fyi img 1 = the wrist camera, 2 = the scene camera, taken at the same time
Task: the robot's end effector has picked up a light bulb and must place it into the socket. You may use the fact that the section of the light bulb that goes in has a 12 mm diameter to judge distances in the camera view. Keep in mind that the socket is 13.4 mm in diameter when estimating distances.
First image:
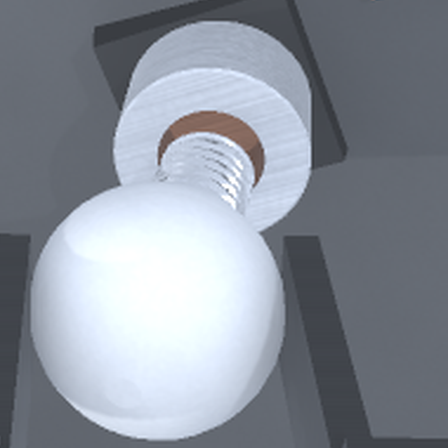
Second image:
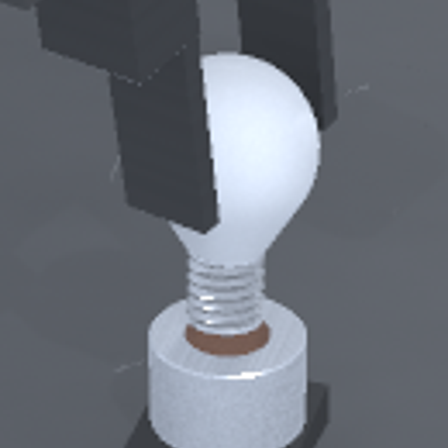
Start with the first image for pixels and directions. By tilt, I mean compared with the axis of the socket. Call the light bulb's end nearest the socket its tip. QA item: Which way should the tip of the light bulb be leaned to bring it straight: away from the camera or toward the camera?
The tip should be leaned 5° away from the camera.

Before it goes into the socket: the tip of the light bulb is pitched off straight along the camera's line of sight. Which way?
Toward the lens

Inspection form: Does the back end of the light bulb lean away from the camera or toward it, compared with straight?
The back end leans 5° away from the camera.

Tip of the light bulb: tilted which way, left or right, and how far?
7° to the right

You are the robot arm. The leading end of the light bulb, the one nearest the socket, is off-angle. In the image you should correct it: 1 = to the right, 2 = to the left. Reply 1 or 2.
2

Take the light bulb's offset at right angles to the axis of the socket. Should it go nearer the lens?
Yes

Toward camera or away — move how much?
0.7 mm toward the camera.
